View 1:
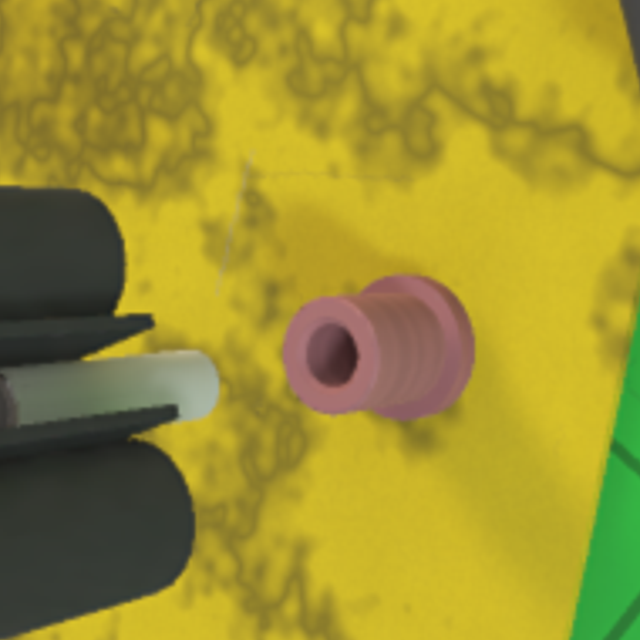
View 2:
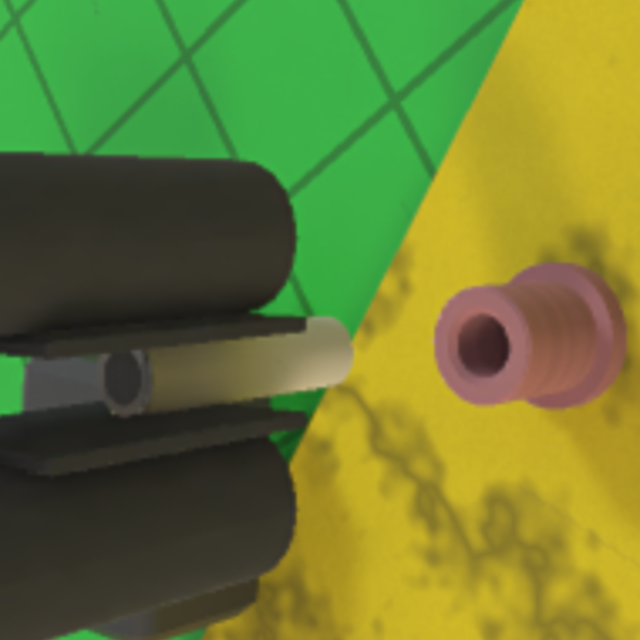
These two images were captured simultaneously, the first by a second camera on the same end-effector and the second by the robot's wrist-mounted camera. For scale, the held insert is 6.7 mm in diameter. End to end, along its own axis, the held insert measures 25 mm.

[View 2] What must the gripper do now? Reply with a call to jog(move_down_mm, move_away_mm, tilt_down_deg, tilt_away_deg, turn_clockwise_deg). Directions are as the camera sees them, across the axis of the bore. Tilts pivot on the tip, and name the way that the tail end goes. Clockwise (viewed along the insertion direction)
jog(1.6, -0.7, 0, 0, 0)
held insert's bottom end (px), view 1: (192,384)
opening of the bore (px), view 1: (327,355)
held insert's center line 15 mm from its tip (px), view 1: (76,399)
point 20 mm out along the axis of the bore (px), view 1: (207,369)
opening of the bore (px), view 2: (479,346)
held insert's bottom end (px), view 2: (326,351)
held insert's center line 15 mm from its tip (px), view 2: (210,366)
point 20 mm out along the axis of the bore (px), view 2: (360,363)
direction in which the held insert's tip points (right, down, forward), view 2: [0.54, 0.00, 0.84]
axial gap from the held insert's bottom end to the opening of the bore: 23.8 mm
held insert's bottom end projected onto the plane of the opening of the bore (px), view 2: (472,332)
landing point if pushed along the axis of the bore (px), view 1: (338,366)
